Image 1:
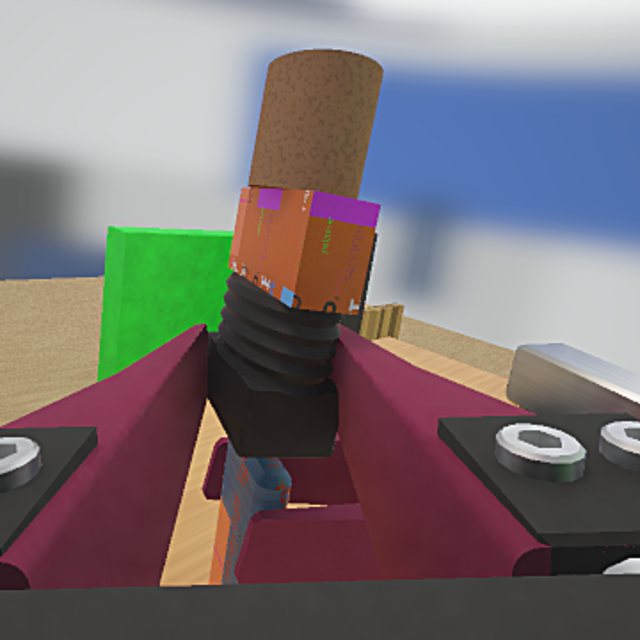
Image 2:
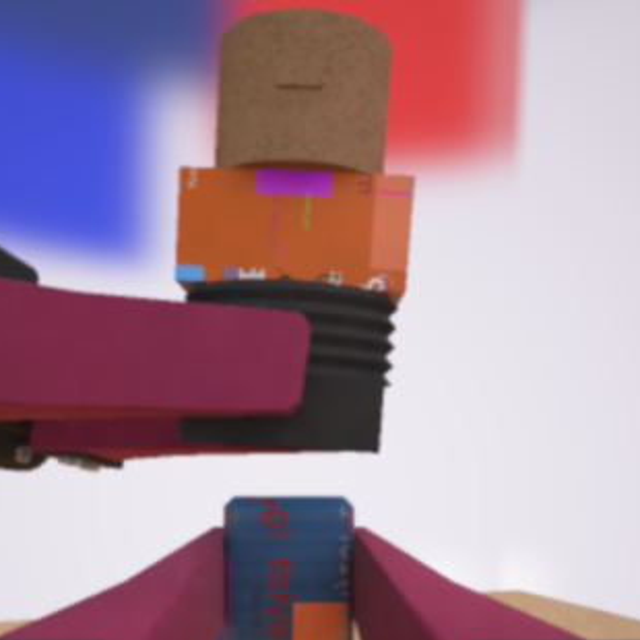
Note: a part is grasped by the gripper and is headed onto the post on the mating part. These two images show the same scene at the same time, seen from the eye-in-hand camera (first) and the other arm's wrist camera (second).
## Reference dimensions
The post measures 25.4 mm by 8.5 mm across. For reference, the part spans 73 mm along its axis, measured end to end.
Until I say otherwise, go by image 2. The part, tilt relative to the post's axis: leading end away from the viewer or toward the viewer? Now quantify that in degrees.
away, 3.7 deg
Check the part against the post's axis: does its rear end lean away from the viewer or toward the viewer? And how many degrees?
toward, 3.7 deg
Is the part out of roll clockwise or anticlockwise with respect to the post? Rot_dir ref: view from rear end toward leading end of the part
clockwise
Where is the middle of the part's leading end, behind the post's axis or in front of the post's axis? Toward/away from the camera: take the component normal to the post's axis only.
behind
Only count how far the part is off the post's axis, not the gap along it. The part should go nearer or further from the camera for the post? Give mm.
Nearer, 2.5 mm.
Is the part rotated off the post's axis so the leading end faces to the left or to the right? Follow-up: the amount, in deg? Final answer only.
left, 3.6 deg
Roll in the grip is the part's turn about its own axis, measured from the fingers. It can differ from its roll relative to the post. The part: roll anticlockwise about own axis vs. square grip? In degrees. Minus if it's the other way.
19.0
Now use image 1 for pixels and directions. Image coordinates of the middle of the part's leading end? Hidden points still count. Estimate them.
(257, 414)
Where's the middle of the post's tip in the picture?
(259, 447)
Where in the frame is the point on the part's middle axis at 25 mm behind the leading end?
(278, 306)
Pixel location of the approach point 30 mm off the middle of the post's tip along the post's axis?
(279, 325)
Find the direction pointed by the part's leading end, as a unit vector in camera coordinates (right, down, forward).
[-0.18, 0.97, 0.15]
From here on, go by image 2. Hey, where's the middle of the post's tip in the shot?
(289, 495)
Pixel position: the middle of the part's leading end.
(281, 447)
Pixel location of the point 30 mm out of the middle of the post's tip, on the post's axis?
(289, 339)
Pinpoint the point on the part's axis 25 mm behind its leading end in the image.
(289, 317)
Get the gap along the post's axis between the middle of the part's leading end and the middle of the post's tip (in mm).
9.5 mm
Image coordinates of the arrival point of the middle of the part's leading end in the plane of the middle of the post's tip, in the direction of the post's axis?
(281, 495)
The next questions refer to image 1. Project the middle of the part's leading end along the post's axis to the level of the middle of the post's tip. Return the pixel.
(252, 452)
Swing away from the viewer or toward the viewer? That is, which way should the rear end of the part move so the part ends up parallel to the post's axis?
toward
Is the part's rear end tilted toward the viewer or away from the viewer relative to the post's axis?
away
